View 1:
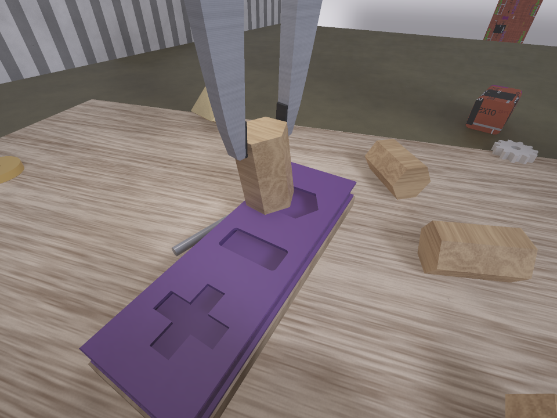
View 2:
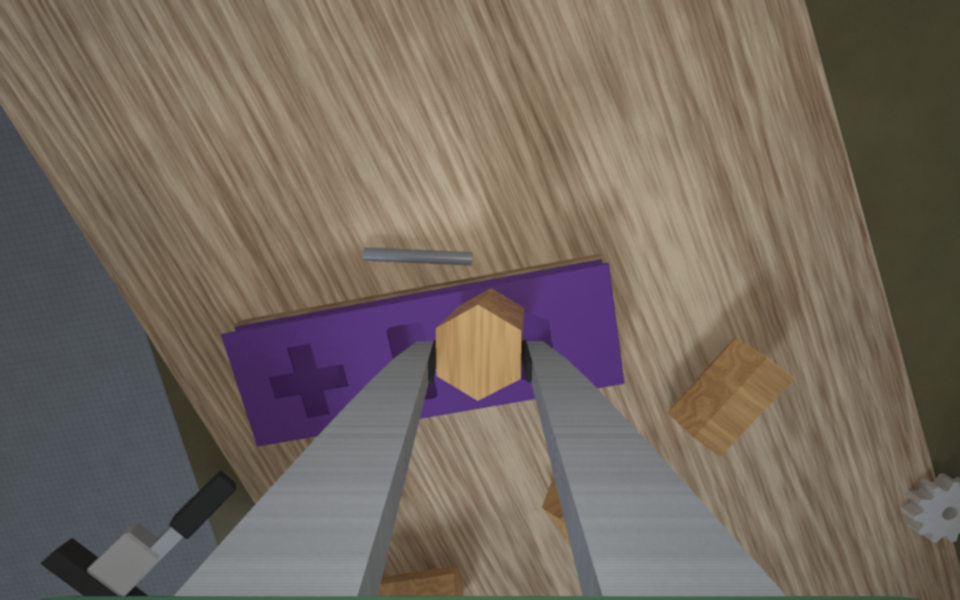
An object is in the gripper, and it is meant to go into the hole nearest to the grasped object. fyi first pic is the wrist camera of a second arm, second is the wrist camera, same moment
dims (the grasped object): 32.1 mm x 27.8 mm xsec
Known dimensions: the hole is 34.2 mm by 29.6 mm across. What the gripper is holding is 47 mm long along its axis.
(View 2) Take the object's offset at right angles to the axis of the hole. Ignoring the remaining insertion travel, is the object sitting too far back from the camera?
No.

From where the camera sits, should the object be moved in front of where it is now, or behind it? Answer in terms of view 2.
behind

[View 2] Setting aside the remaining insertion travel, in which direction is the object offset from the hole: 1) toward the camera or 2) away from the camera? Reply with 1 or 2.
1

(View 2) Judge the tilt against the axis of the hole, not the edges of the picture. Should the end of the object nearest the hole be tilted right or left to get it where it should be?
left

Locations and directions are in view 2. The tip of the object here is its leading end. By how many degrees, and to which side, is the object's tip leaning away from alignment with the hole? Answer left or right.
5 degrees, right

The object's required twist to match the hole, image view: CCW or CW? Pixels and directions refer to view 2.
CCW

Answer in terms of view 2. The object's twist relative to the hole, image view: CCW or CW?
CW

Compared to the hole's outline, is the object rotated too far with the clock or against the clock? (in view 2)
with

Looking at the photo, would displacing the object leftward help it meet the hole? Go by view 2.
No

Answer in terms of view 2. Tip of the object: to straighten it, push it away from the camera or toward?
Toward

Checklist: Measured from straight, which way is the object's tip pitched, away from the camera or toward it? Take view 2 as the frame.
The tip is pitched 5° away from the camera.

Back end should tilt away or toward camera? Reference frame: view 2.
away
